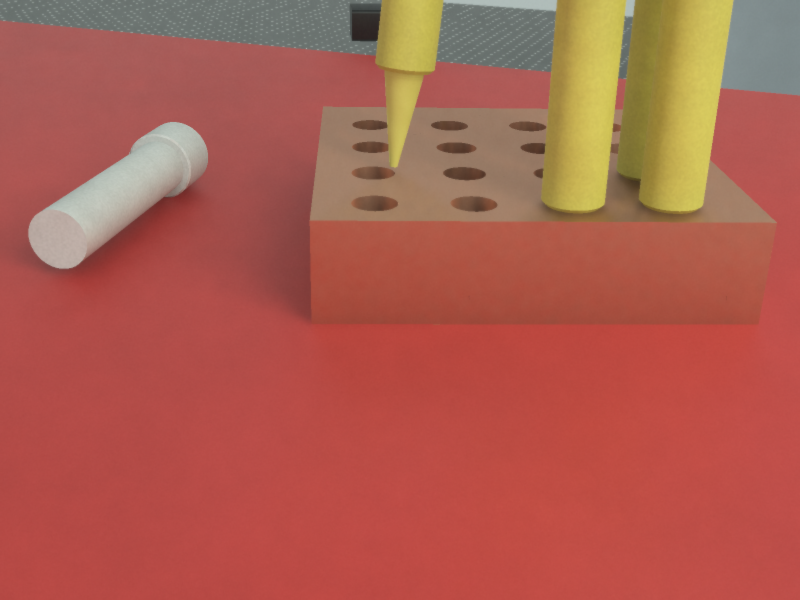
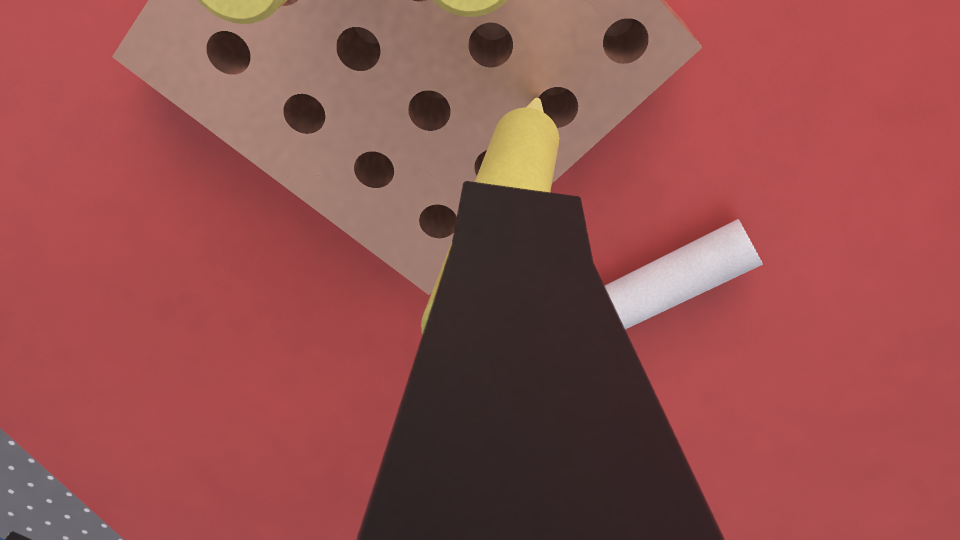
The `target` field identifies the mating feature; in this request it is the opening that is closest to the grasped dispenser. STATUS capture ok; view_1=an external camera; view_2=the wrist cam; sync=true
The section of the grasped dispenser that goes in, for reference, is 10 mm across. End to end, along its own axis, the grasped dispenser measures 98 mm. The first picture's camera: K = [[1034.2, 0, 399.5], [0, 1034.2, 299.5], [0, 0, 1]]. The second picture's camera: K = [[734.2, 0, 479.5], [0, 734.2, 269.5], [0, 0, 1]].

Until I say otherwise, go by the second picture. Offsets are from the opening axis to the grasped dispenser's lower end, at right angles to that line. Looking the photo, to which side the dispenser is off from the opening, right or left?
Left
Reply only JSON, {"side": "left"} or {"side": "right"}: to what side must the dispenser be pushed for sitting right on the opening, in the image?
{"side": "right"}
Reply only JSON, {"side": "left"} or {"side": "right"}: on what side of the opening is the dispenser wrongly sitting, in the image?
{"side": "left"}
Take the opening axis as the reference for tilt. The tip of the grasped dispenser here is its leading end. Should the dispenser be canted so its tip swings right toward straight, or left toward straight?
Left
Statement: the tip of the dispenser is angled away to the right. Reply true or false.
true
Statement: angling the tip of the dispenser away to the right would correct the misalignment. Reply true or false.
false
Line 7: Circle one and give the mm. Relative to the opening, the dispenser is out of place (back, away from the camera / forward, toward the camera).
Forward, toward the camera, 2.7 mm
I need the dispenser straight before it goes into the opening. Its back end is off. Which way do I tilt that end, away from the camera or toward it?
Away from the camera.
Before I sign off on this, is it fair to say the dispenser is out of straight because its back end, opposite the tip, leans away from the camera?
No
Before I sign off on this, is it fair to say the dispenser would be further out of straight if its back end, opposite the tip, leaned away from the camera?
No
